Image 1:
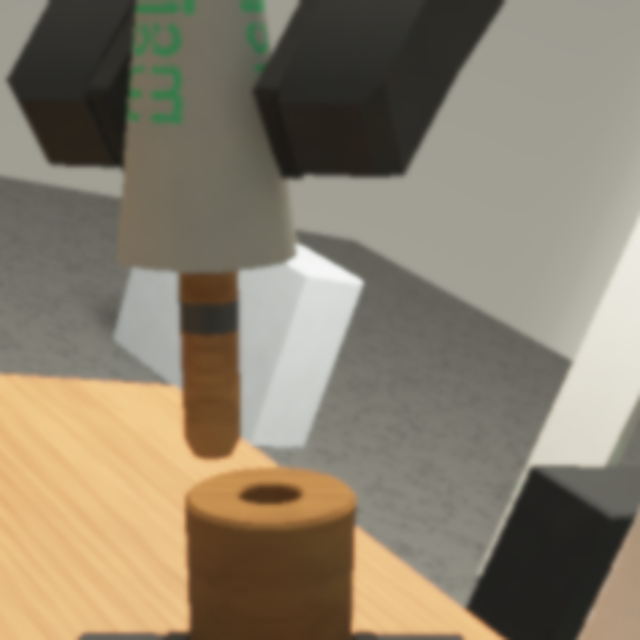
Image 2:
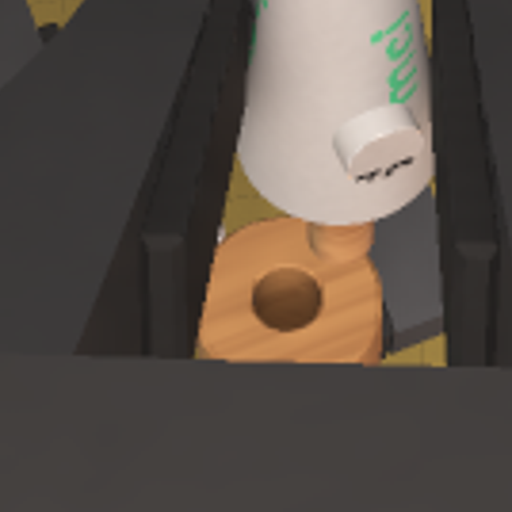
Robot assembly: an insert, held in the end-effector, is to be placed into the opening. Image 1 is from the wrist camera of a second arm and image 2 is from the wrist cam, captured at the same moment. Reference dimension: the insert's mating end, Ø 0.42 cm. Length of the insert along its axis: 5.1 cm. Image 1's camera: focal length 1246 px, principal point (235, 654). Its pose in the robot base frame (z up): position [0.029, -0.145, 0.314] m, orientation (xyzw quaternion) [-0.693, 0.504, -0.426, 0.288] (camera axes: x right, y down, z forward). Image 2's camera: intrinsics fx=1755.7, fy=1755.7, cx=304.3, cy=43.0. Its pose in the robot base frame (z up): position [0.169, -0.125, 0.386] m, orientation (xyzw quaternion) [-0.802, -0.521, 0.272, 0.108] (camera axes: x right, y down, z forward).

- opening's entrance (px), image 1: (269, 493)
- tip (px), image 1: (213, 453)
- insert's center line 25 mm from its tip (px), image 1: (202, 80)
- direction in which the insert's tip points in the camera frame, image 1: [0.02, 0.89, 0.46]
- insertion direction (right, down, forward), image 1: [0.02, 0.89, 0.46]
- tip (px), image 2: (340, 246)
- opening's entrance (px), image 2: (286, 296)
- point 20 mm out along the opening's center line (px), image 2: (277, 140)
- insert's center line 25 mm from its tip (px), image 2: (338, 28)
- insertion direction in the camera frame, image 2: [0.02, 0.57, 0.82]
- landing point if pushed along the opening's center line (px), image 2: (340, 268)
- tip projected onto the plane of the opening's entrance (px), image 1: (214, 495)

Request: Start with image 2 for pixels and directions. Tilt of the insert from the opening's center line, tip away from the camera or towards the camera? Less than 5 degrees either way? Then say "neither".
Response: neither

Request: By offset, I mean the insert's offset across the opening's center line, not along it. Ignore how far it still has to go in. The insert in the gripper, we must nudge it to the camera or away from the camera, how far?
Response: To the camera, 2.0 mm.

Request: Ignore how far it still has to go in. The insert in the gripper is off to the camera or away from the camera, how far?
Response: Away from the camera, 2.0 mm.

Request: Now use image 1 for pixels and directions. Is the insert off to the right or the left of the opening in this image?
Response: The left

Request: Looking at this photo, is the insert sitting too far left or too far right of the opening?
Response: It's sitting too far left.
